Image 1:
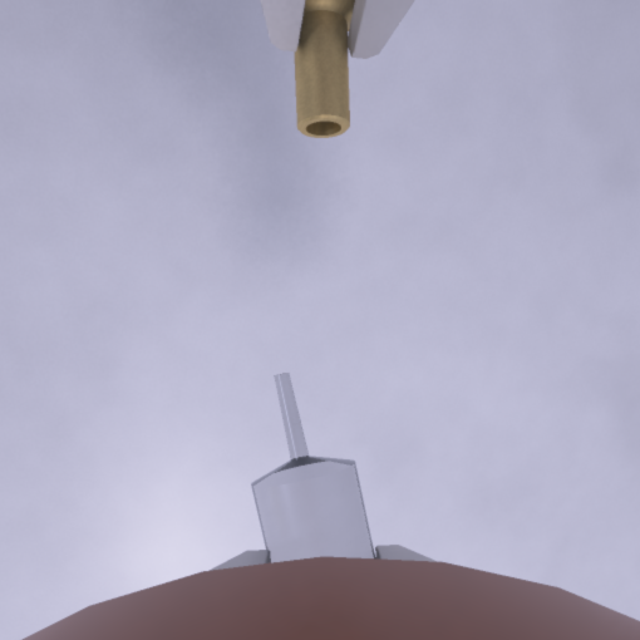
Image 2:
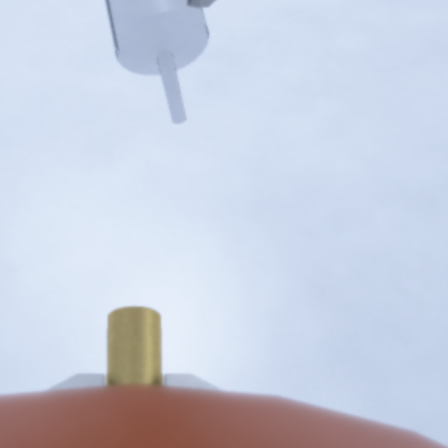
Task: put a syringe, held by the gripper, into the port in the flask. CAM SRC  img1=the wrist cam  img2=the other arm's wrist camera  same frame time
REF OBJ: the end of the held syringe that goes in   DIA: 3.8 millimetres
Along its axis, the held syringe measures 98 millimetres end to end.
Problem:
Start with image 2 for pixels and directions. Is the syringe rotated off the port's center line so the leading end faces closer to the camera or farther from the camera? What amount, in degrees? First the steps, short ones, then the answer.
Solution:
Leading end at [179, 119]
30 mm back along its center line: [154, 10]
If it were straight, that would be at [176, 12]
The difference has a component of 4.7 px closer to the camera
At about 3.19 px/mm, that's 4.7 / 3.19 = 1.5 mm
Its rear end leans asin(1.5 / 30) = 3° that way, so its leading end points farther from the camera
=> 3° farther

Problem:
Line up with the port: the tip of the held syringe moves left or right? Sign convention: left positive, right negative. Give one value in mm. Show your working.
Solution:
Leading end at [179, 119], port at [134, 314]
Gap along the axis ≈ 45.6 mm
Pushed straight in, it lands at [185, 319]
Its miss has a component of 51.2 px right
Scale that way ≈ 5.35 px/mm
Offset = 51.2 / 5.35 = 9.6 mm
=> 9.6

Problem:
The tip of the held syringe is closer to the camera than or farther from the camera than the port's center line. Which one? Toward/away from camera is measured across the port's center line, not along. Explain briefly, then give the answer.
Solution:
Image 2: leading end at [179, 119], port at [134, 314]
Image 1: leading end at [281, 374], port at [323, 128]
Let g be the gap along the axis, d the offset away from image 2's camera, and s the offset to the right in image 2
s ≈ 9.6 mm
In image 2 it looks 41.7 mm out along the axis: 0.93 g - 0.36 d + 0.01 s = 41.7
In image 1 it looks 42.4 mm out along the axis: 0.93 g + 0.34 d - 0.11 s = 42.4
Solving: g = 45.8 mm, d = 2.6 mm
=> Farther

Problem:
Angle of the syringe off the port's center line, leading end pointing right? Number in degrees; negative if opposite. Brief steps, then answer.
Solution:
Leading end at [179, 119]
30 mm back along its center line: [154, 10]
If it were straight, that would be at [176, 12]
The difference has a component of 21.9 px left
At about 4.35 px/mm, that's 21.9 / 4.35 = 5.0 mm
Its rear end leans asin(5.0 / 30) = 10° that way, so its leading end points right
=> 10
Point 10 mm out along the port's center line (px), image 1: [325, 183]
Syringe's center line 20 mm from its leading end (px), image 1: [303, 472]
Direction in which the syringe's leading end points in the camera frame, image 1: [-0.21, -0.97, -0.11]
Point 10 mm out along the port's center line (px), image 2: [134, 266]
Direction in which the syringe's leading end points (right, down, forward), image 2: [0.17, 0.91, -0.37]
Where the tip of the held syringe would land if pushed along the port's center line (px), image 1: [270, 130]

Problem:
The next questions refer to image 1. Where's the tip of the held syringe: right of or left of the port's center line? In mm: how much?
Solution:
9.9 mm left

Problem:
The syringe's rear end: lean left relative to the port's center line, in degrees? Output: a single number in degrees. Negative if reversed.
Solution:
-10

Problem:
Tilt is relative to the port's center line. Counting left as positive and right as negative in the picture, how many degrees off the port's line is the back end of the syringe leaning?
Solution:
-10°
